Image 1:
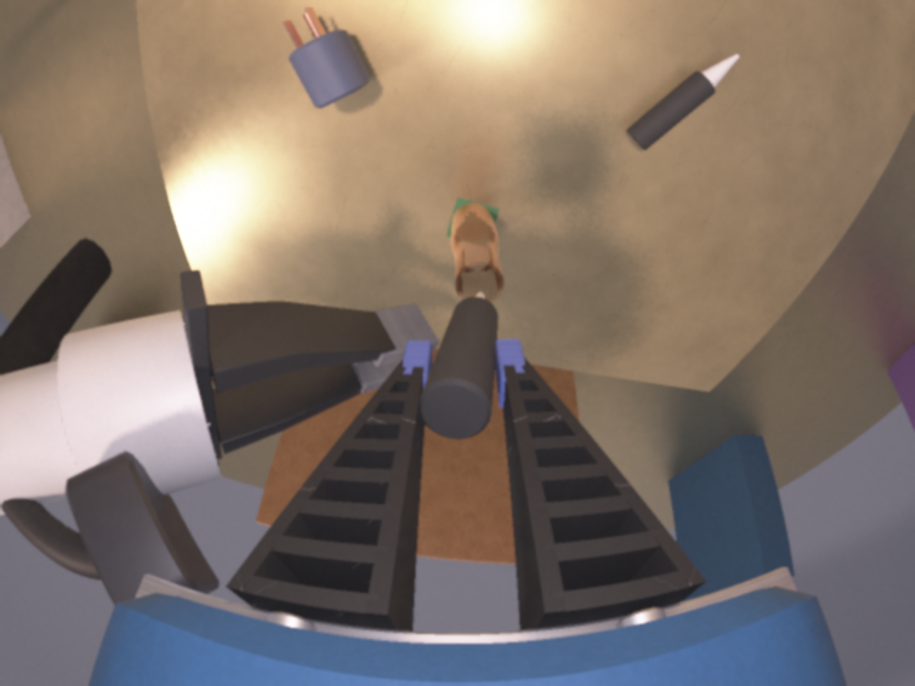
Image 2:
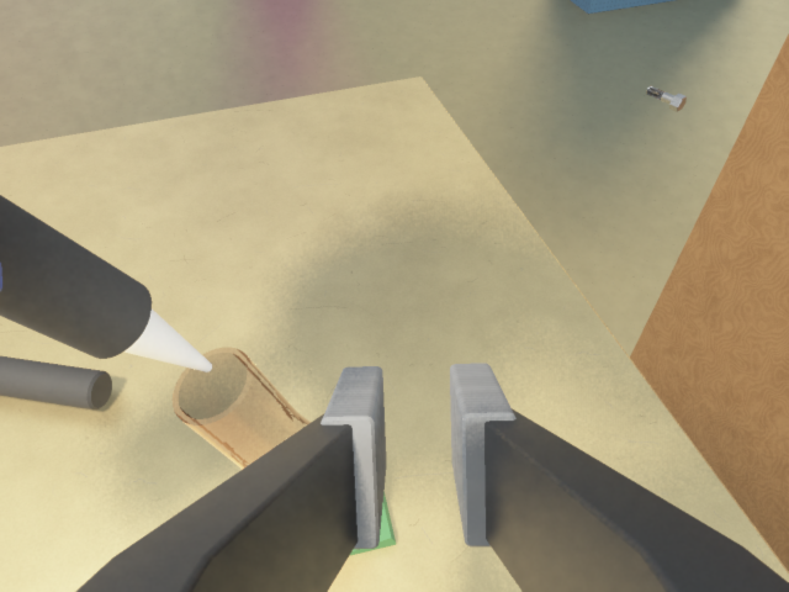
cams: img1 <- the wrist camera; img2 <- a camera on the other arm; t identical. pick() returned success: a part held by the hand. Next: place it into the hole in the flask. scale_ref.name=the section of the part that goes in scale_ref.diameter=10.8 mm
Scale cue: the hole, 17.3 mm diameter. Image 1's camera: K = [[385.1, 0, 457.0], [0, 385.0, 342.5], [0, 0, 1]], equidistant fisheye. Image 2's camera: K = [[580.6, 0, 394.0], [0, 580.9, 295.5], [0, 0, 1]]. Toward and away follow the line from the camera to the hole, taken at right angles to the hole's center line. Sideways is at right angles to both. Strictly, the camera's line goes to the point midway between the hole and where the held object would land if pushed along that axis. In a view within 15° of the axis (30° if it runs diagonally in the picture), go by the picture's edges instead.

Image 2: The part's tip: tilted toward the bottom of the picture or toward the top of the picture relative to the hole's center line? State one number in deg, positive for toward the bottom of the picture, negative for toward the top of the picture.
-11.0
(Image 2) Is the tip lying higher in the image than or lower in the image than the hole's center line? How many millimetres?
Higher, 2 mm
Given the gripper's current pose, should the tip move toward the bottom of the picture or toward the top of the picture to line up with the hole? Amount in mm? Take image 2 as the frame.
Down, 2 mm
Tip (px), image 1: (480, 294)
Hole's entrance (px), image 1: (479, 284)
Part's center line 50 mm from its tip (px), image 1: (468, 347)
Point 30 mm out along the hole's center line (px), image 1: (483, 321)
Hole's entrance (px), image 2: (212, 384)
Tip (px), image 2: (208, 367)
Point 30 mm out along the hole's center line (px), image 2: (131, 308)
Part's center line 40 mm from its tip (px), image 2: (59, 288)
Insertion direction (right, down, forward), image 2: [0.27, 0.60, 0.75]
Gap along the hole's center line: 5 mm
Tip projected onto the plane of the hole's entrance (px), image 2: (219, 379)
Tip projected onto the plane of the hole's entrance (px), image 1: (480, 288)
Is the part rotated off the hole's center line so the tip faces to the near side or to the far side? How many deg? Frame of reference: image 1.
Far side, 10.2 deg
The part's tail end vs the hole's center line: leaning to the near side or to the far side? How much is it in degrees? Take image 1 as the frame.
Near side, 10.2 deg
